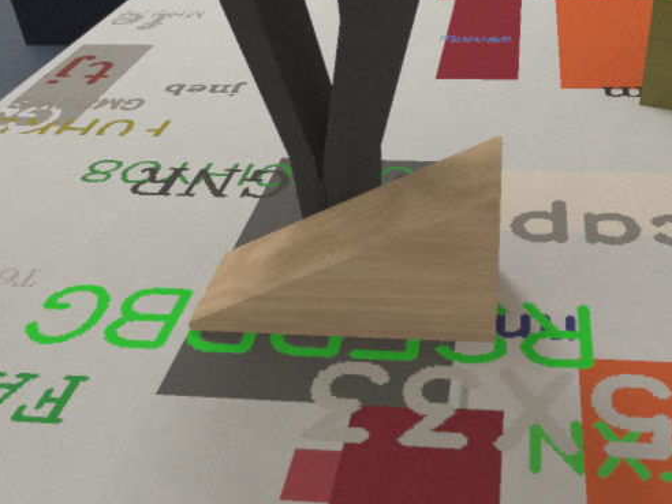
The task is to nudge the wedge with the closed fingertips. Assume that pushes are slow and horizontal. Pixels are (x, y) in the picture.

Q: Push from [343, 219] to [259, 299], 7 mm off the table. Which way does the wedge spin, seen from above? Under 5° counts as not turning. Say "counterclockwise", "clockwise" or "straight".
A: counterclockwise
